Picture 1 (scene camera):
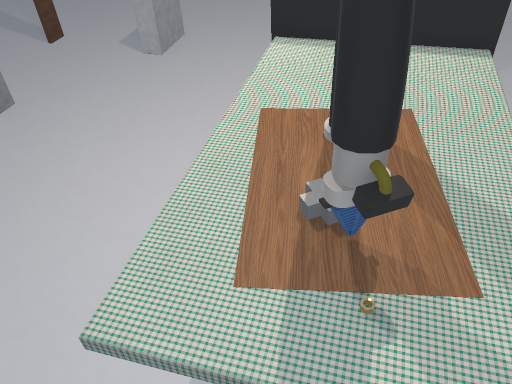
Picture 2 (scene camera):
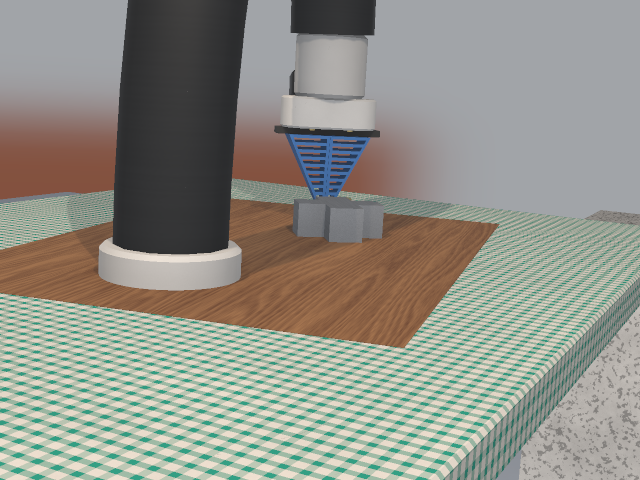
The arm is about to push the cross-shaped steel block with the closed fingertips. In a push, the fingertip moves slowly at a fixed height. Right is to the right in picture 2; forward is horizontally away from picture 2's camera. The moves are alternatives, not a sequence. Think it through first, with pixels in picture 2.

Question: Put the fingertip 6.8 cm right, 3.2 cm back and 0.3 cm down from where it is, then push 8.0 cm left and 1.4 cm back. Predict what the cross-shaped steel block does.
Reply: Center of mass: (337, 218)
Path: (400, 222) to (309, 219)
Looking along the push, its line passes 2.6 cm right of the center of mass.
Pushing on the right turns it counterclockwise.
Answer: It slides, and turns counterclockwise by about 35° (seen from above).

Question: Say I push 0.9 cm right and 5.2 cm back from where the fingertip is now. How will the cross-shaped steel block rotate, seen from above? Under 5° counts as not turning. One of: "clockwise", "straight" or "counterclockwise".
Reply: Center of mass: (337, 218)
Path: (322, 209) to (333, 218)
The line of the push goes through the center of mass.
That leaves almost no lever to turn it.
Answer: straight

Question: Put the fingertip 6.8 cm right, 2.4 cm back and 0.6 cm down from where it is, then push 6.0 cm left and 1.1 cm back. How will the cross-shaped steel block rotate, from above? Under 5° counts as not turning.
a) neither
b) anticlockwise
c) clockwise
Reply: Center of mass: (337, 218)
Path: (398, 223) to (332, 221)
Looking along the push, its line passes 3.4 cm right of the center of mass.
Pushing on the right turns it counterclockwise.
Answer: b

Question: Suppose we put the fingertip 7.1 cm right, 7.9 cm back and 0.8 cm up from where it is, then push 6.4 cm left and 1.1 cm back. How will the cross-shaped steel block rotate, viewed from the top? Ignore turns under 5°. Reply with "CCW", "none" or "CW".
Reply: Center of mass: (337, 218)
Path: (408, 217) to (332, 215)
Looking along the push, its line passes 2.0 cm left of the center of mass.
Pushing on the left turns it clockwise.
Answer: CW

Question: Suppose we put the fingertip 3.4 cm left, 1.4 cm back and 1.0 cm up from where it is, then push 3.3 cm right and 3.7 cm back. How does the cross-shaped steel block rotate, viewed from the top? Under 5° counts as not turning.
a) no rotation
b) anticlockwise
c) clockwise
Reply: Center of mass: (337, 218)
Path: (285, 198) to (322, 205)
Looking along the push, its line passes 0.1 cm left of the center of mass.
The fingertip meets that side 59° from head-on, so it slides along it, and the force ends up left of the center of mass.
That turns it clockwise.
Answer: c

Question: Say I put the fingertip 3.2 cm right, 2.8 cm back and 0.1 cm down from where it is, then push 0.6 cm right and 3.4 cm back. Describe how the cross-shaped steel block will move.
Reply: Center of mass: (337, 218)
Path: (359, 216) to (368, 222)
Looking along the push, its line passes 2.7 cm left of the center of mass.
Pushing on the left turns it clockwise.
Answer: It slides, and turns clockwise by about 20° (seen from above).
